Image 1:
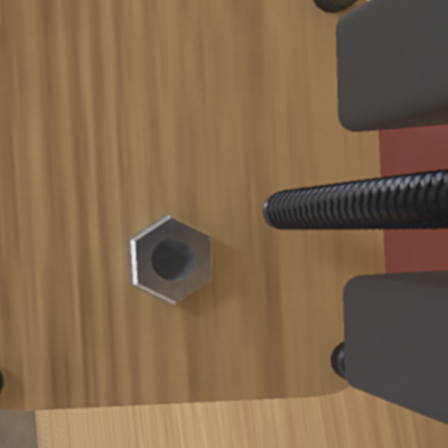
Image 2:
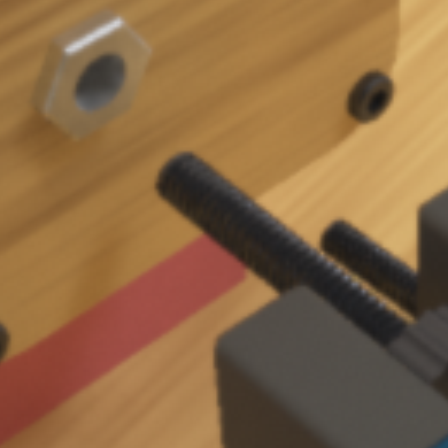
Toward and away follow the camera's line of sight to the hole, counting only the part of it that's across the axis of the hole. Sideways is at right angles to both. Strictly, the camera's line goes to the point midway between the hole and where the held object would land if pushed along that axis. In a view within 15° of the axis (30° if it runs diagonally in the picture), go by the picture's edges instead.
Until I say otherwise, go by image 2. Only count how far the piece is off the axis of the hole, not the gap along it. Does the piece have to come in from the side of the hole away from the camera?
Yes

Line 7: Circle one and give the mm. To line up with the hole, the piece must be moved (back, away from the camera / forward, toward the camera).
Forward, toward the camera, 15.8 mm

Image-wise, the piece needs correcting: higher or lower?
Higher

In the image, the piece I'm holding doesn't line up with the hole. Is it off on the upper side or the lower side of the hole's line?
lower

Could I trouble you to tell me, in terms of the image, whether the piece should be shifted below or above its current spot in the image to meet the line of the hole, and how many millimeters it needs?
Above, 2.8 mm

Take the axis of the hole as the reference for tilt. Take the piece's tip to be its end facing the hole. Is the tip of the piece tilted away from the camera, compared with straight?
Yes

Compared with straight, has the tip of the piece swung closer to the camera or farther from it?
farther

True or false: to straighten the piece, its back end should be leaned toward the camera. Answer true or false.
false
